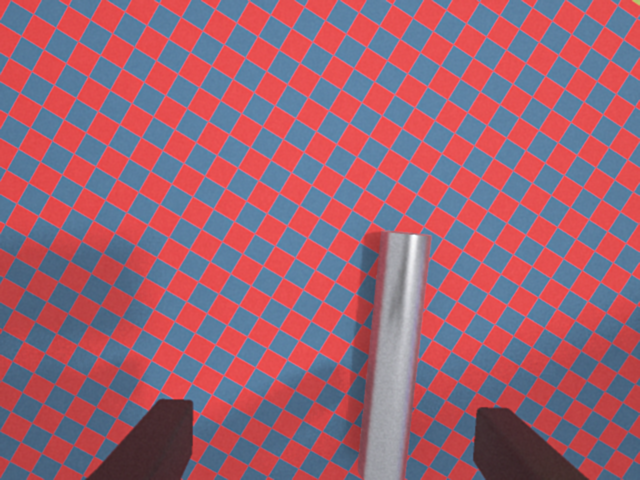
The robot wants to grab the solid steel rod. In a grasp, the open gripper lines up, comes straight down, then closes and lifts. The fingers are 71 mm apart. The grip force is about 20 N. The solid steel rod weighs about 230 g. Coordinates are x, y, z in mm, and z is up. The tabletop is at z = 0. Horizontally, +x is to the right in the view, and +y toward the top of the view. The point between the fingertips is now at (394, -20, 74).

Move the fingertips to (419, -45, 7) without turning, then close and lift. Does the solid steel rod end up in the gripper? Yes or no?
Yes
